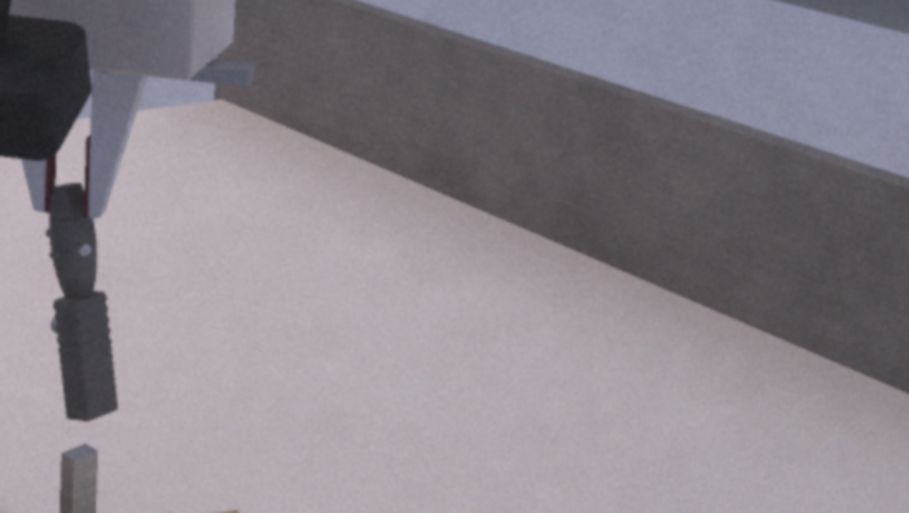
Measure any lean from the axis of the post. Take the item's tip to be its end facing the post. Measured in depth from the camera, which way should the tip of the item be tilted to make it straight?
Away from the camera
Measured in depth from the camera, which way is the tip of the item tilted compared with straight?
Toward the camera
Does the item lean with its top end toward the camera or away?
away
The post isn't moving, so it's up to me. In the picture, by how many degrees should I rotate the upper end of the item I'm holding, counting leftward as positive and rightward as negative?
-8°
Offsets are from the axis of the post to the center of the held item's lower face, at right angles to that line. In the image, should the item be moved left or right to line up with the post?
Left
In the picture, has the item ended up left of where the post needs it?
No
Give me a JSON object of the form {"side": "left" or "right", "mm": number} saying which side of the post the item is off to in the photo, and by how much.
{"side": "right", "mm": 3.8}
